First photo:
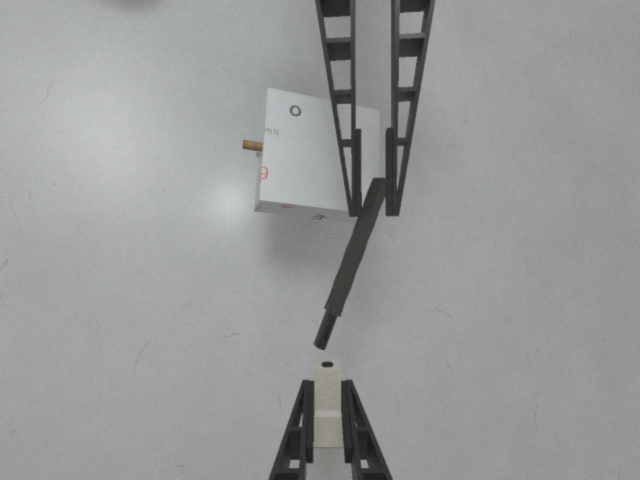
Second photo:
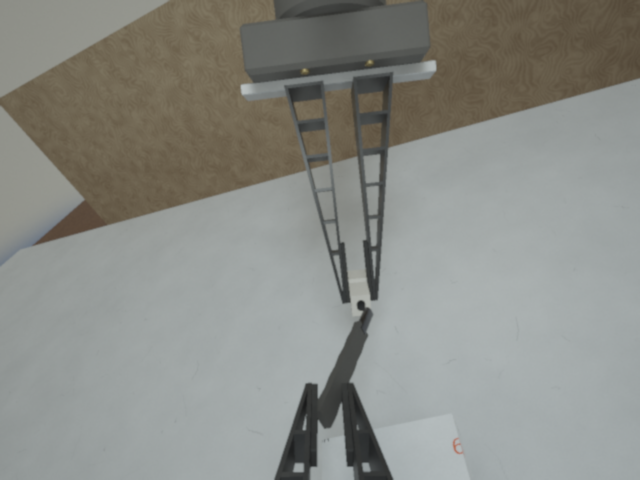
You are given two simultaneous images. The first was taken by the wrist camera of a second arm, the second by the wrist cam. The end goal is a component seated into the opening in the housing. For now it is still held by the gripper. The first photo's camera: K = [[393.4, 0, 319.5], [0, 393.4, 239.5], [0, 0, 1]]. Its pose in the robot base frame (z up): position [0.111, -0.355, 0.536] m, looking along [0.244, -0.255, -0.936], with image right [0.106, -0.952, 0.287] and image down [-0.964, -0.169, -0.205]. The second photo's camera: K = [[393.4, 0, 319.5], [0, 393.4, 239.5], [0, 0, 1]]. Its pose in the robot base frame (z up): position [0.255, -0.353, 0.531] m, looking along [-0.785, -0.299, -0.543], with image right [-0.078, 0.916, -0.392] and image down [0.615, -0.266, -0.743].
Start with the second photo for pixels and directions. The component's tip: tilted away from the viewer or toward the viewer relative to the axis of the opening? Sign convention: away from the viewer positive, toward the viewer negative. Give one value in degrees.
-1.0
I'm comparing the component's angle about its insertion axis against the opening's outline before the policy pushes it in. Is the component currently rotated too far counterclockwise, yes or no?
Yes.
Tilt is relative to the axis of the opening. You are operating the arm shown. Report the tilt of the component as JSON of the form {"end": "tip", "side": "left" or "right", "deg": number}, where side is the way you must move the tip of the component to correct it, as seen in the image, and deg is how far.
{"end": "tip", "side": "left", "deg": 20.6}
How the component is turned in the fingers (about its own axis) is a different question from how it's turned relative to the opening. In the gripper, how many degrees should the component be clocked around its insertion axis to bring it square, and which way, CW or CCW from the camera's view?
30.4° CW
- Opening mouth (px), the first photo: (327,364)
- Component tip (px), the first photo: (319,347)
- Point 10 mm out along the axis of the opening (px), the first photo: (327,340)
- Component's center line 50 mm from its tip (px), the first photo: (360,234)
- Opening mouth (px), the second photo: (361,305)
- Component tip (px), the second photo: (368,311)
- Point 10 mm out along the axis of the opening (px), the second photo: (362,314)
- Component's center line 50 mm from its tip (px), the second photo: (341,375)
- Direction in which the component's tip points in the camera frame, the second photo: [0.35, -0.41, 0.84]
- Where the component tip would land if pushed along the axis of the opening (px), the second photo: (367,305)
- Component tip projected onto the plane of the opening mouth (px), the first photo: (319,364)
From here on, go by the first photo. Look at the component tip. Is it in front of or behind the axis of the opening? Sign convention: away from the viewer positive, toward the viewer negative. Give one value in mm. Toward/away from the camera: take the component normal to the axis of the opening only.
+0.1
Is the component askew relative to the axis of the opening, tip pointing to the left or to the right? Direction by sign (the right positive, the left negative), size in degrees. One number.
-20.4
